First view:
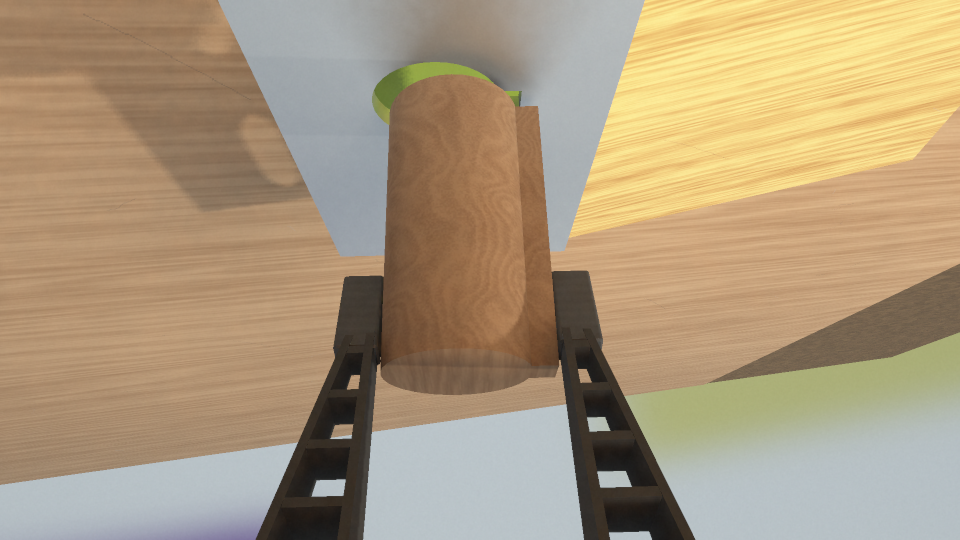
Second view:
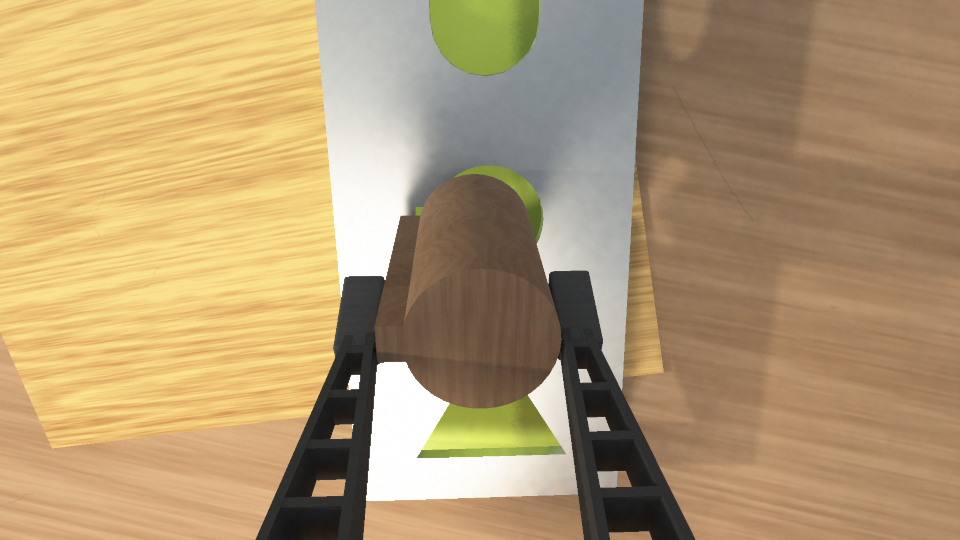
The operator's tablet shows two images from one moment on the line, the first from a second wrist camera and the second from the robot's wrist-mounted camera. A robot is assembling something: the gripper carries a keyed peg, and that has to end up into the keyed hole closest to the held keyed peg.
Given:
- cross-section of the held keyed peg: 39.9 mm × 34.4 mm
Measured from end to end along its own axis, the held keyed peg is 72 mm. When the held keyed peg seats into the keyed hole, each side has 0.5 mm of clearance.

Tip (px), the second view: [474, 227]
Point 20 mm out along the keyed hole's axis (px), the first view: [437, 167]
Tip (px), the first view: [453, 118]
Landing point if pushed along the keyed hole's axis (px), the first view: [453, 101]
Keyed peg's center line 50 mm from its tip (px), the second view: [478, 297]
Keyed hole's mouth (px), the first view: [436, 103]

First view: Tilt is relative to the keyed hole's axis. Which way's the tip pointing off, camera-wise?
Away from the camera.

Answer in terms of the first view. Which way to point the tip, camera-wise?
Toward the camera.
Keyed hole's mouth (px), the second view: [488, 220]
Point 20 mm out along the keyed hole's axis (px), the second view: [490, 237]
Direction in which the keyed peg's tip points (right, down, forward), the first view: [-0.03, -0.90, 0.43]
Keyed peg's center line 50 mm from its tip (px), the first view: [455, 285]

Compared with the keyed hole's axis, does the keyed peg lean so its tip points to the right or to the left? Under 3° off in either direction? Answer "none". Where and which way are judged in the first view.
none
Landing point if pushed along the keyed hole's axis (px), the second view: [473, 223]

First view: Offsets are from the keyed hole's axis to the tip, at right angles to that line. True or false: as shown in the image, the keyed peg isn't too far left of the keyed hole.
True

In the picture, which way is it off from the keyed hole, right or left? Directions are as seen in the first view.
right

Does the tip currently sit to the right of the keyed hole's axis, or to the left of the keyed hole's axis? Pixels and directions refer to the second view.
Left
